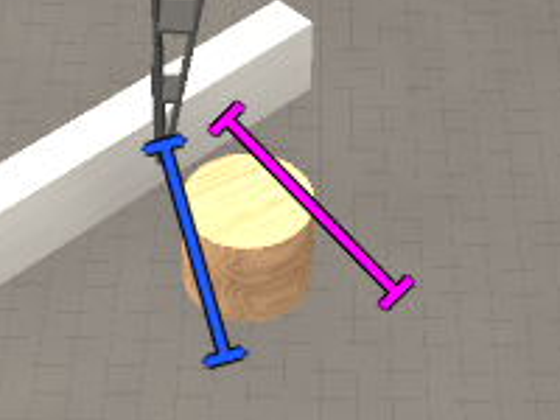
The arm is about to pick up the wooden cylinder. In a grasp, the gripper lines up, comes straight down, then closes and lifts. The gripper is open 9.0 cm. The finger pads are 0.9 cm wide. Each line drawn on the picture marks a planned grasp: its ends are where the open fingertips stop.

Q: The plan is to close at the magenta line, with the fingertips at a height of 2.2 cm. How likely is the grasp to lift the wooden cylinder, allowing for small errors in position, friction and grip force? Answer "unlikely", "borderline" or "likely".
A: unlikely
